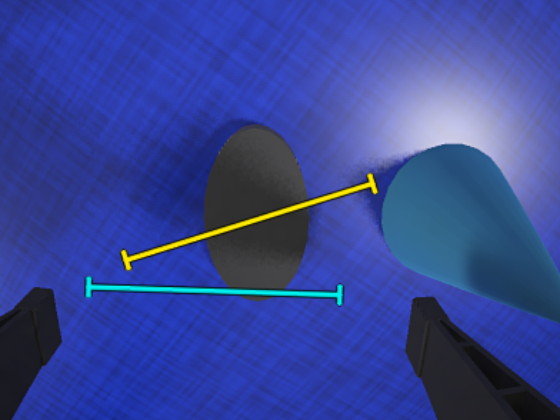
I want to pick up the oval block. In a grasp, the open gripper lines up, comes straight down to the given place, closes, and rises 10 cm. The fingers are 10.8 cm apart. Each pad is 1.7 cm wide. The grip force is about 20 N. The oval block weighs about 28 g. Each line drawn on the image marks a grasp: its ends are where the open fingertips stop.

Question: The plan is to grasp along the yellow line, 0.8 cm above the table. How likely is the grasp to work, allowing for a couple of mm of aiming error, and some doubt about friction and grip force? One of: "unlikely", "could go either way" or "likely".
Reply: likely
